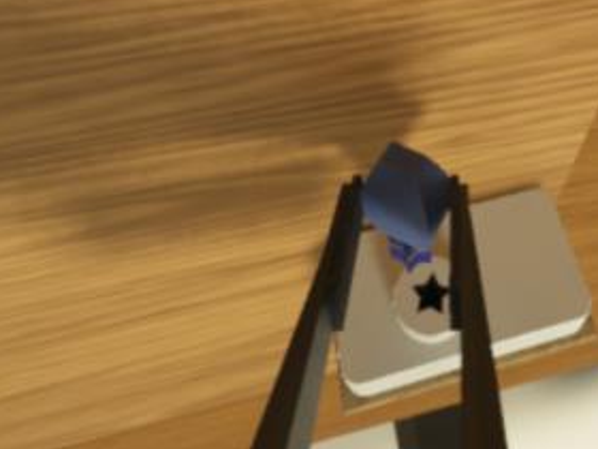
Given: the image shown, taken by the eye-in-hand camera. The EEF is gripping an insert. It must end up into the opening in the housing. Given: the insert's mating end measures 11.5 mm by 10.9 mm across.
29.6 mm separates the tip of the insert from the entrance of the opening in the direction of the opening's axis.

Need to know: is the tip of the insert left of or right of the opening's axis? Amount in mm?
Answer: Left, 4 mm
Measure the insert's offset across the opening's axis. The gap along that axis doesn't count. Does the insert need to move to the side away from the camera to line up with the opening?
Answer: No
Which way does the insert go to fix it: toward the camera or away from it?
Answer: Toward the camera, 2 mm.
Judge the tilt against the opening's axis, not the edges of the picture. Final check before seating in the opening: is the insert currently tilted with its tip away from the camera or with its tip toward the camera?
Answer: It is tilted with its tip 2° toward the camera.
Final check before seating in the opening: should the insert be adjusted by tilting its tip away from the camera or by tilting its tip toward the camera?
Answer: It should be adjusted by tilting its tip 2° away from the camera.
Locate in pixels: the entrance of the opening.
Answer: (431, 294)
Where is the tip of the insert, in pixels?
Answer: (412, 253)
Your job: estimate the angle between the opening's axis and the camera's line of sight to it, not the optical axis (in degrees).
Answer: 17 degrees
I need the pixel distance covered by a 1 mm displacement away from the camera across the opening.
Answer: 3.4
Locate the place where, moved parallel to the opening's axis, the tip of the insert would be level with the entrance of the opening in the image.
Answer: (416, 288)
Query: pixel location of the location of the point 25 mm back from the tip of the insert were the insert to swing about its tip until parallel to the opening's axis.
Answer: (408, 216)
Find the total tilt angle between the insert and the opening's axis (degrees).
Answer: 2 degrees
